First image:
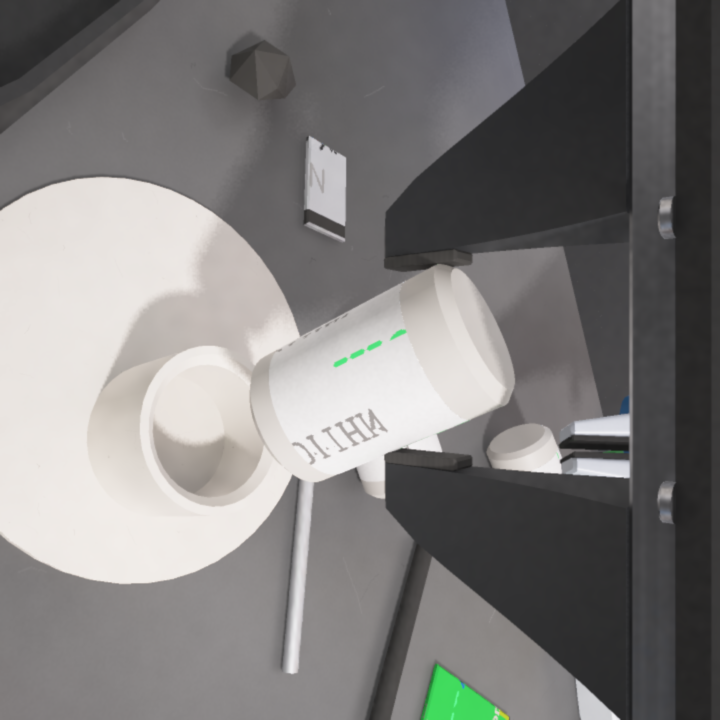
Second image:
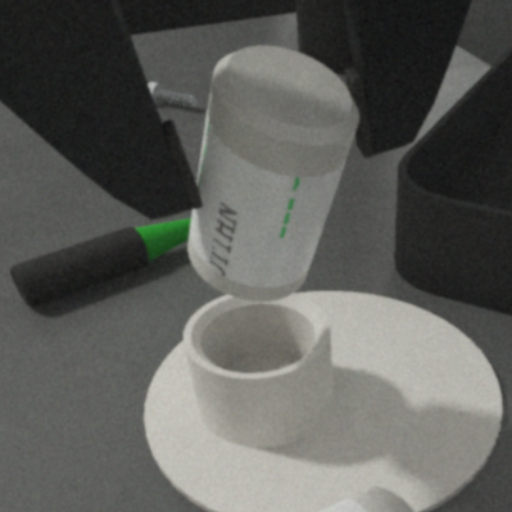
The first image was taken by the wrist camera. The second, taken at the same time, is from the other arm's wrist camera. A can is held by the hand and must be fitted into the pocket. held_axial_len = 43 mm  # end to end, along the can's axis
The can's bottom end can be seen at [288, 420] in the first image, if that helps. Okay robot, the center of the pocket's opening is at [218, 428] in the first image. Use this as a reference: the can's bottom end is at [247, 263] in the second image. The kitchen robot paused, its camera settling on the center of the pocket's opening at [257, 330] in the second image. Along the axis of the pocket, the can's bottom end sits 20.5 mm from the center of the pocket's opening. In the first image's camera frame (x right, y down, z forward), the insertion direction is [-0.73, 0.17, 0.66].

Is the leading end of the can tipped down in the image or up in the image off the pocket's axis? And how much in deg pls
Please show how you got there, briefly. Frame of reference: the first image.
Leading end at [288, 420]
30 mm back along its center line: [418, 359]
If it were straight, that would be at [406, 401]
The difference has a component of 40.7 px up in the image
At about 5.76 px/mm, that's 40.7 / 5.76 = 7.1 mm
Its tail end leans asin(7.1 / 30) = 14° that way, so its leading end points down in the image
Answer: 14° down
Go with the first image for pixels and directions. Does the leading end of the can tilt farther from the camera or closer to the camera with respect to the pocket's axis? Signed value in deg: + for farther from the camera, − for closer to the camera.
-16
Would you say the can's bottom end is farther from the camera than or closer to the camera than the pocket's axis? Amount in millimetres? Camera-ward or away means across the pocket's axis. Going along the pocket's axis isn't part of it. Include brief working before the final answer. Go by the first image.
The first image: leading end at [288, 420], pocket at [218, 428]
The second image: leading end at [247, 263], pocket at [257, 330]
Let g be the gap along the axis, d the offset away from the first image's camera, and s the offset downward in the first image
s ≈ 0.6 mm
In the first image it looks 13.7 mm out along the axis: 0.58 g + 0.81 d = 13.7
In the second image it looks 15.2 mm out along the axis: 0.81 g - 0.59 d - 0.08 s = 15.2
Solving: g = 20.5 mm, d = 2.3 mm
Answer: 2.3 mm farther
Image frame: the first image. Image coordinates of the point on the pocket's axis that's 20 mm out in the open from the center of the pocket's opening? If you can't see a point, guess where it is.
[278, 419]
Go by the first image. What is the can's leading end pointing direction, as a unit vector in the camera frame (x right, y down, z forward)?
[-0.82, 0.40, 0.40]
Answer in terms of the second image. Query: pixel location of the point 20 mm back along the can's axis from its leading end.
[264, 191]
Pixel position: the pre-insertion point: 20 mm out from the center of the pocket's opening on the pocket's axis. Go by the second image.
[248, 259]
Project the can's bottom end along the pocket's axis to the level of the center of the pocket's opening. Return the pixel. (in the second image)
[257, 336]
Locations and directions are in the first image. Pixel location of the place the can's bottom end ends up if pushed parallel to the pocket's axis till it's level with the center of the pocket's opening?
[226, 430]
